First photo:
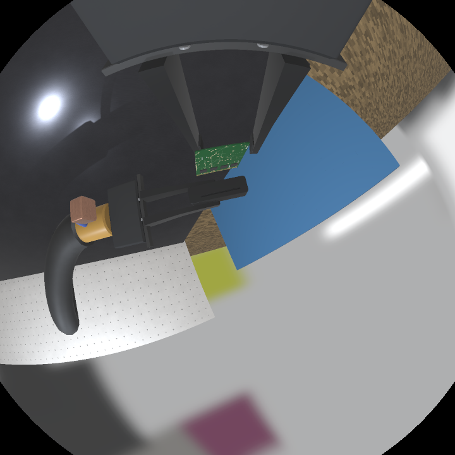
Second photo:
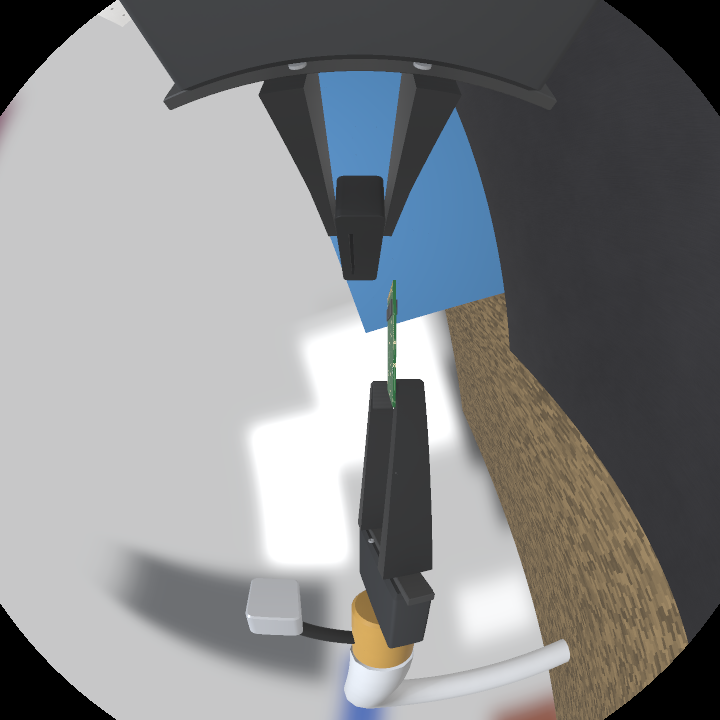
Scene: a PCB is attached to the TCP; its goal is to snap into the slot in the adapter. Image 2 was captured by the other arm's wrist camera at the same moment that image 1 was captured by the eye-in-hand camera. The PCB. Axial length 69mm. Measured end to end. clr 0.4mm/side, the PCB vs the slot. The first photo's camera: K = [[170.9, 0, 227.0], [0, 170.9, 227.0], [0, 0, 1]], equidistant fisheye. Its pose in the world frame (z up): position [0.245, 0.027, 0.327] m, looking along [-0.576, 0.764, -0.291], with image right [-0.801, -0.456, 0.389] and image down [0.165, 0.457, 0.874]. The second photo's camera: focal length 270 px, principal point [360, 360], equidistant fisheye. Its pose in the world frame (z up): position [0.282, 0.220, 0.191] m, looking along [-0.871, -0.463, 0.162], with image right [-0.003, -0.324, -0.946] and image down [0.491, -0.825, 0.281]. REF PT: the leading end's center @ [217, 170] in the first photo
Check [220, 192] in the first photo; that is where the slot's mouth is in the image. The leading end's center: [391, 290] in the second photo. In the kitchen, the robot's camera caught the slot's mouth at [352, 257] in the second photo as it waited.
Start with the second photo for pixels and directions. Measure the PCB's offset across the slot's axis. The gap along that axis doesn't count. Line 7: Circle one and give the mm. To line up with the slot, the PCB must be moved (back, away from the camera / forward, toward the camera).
Forward, toward the camera, 3 mm
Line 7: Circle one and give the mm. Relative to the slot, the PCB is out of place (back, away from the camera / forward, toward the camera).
Back, away from the camera, 3 mm
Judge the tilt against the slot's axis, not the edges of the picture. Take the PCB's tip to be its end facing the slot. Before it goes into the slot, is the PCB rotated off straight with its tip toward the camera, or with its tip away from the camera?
It's rotated with its tip toward the camera.
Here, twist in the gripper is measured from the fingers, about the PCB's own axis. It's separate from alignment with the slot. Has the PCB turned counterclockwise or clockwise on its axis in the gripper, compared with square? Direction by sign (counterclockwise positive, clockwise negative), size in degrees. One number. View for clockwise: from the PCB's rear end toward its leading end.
+14
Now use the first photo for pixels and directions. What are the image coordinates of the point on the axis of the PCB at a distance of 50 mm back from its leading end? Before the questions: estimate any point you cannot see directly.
[221, 154]
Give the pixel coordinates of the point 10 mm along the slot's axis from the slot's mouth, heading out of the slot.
[220, 190]
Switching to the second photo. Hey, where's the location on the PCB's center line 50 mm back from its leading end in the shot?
[391, 367]
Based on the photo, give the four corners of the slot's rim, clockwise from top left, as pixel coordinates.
[348, 234], [352, 234], [354, 274], [351, 274]
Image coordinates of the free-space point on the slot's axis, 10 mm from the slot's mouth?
[351, 270]
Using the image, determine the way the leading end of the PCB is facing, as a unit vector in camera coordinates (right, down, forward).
[0.00, -1.00, -0.06]
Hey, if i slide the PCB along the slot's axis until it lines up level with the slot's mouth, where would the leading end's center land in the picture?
[389, 258]
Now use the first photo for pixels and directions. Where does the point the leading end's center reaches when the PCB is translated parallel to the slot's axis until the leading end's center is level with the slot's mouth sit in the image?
[218, 176]
